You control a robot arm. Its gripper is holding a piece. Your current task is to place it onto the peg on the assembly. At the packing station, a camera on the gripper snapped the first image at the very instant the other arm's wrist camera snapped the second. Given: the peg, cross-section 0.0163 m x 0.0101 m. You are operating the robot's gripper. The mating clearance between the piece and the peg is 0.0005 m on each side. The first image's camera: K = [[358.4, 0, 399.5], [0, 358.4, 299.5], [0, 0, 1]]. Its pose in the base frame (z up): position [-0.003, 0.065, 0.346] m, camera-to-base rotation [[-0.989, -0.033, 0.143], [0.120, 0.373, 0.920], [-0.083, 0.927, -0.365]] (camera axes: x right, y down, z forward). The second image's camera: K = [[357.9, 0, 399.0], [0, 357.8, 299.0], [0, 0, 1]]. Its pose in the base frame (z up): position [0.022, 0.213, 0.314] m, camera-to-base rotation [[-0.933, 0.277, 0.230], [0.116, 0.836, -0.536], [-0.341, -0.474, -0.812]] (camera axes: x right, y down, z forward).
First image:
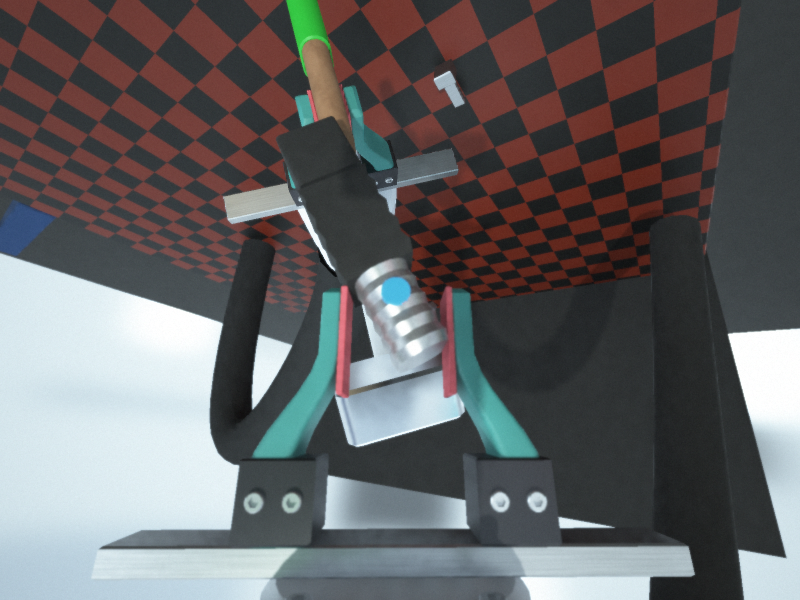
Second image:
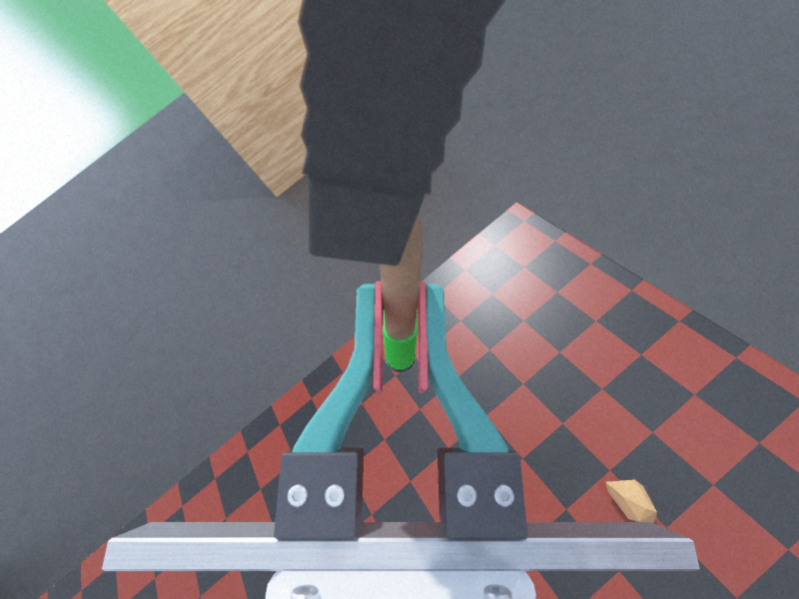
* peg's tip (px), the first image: (340, 148)
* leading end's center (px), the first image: (313, 155)
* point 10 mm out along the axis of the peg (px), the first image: (347, 171)
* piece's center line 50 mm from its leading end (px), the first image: (380, 278)
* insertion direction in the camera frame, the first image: [-0.26, -0.91, 0.31]
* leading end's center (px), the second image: (358, 215)
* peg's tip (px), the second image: (400, 236)
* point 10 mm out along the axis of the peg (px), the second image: (400, 206)
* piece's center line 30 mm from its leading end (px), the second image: (380, 82)
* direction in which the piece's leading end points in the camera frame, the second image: [-0.21, 0.48, 0.85]
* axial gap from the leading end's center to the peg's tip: 3.5 mm
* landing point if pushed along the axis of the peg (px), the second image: (359, 225)
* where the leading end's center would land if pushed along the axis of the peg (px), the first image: (311, 147)
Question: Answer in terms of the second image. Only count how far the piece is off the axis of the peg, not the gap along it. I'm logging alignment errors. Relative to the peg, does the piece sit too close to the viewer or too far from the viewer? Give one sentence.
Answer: It sits too far from the viewer.
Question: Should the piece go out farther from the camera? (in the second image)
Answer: No
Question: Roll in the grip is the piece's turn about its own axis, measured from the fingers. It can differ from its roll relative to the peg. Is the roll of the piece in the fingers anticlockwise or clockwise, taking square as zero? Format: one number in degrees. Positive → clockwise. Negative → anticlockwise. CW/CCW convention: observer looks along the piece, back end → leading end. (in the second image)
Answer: -0.3
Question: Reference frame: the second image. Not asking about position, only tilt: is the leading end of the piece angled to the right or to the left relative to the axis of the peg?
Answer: left
